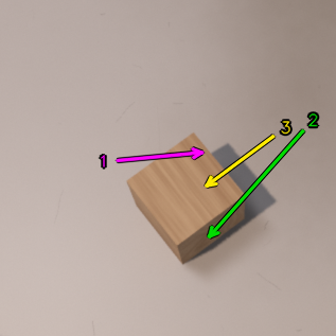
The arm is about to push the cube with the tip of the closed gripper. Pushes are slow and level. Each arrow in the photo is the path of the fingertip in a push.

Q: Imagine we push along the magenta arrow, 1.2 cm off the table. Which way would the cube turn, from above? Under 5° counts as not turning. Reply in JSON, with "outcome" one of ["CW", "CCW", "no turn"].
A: {"outcome": "CW"}

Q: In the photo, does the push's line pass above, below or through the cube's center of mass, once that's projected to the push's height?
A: Above it

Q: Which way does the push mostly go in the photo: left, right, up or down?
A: right

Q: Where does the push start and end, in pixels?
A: From (117, 160) to (201, 152)
